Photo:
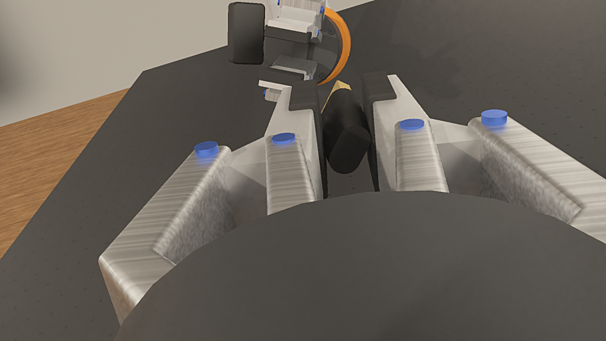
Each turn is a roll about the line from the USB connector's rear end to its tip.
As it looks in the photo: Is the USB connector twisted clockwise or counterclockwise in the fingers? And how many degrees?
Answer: 32° clockwise
